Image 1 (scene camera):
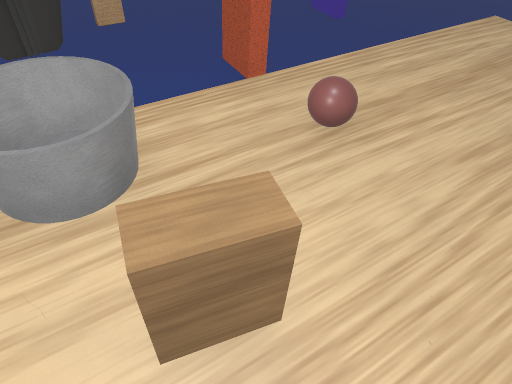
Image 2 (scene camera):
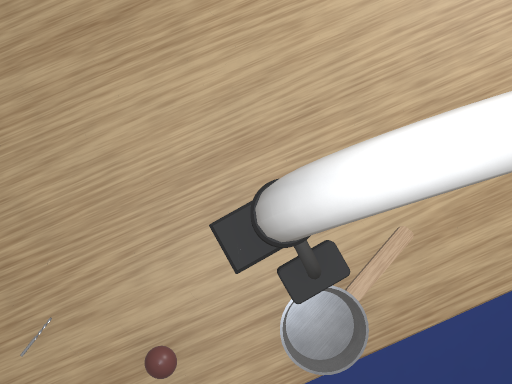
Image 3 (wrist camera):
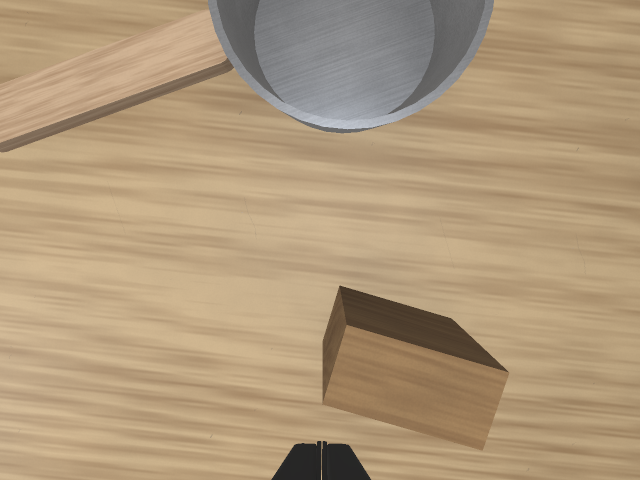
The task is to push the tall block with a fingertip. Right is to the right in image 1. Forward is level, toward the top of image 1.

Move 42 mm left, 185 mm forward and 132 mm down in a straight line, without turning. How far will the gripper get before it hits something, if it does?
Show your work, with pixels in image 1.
Path of the gripper's tip: [30, 50] to [137, 108]
Height above the table: 149 mm to 17 mm
After 151 mm, a finger hits the pan at [126, 103].
Answer: About 151 mm
